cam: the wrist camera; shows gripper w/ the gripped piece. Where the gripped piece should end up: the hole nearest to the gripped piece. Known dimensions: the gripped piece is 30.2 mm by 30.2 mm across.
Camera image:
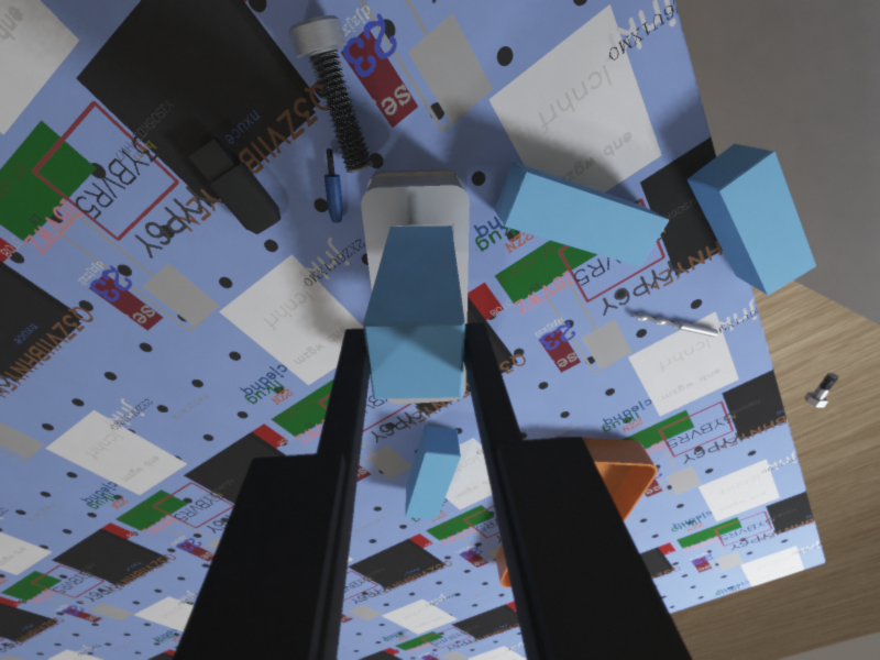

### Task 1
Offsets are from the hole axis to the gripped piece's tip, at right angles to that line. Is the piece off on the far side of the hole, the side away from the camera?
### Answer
No
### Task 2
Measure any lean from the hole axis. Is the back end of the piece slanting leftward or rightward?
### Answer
It slants leftward.
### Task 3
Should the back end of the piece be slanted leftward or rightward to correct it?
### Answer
It should be slanted rightward.
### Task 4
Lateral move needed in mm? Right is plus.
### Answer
1 mm
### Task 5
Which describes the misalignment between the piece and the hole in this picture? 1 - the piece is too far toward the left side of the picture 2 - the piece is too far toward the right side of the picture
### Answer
1
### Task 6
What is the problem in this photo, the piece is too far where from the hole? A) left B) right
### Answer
A
